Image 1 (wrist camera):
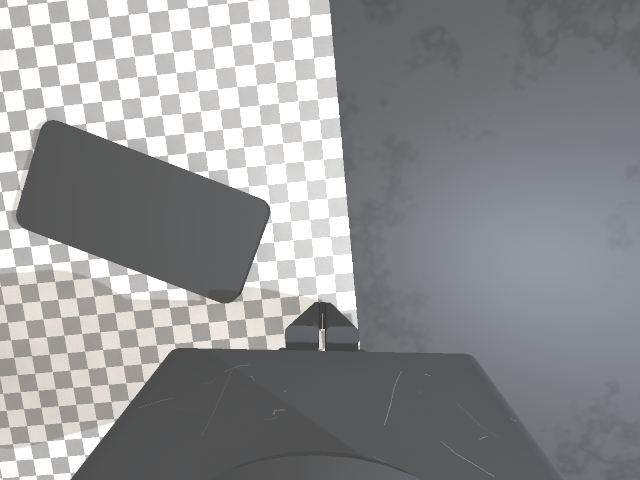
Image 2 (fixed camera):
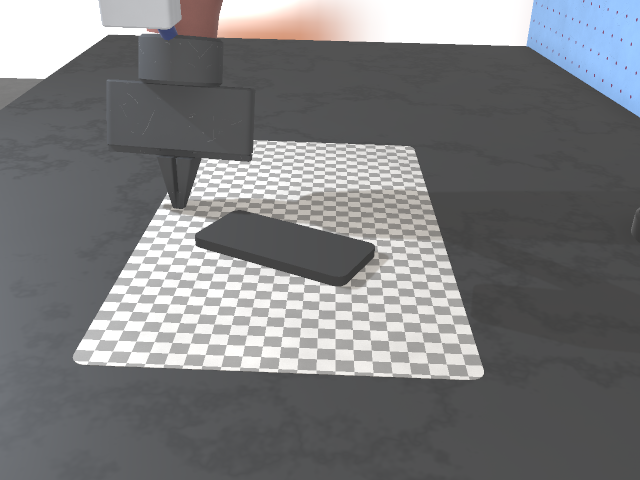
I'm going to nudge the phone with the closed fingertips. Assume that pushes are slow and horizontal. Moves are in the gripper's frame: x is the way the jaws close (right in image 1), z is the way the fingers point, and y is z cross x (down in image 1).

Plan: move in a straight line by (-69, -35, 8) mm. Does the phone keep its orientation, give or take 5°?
Yes.
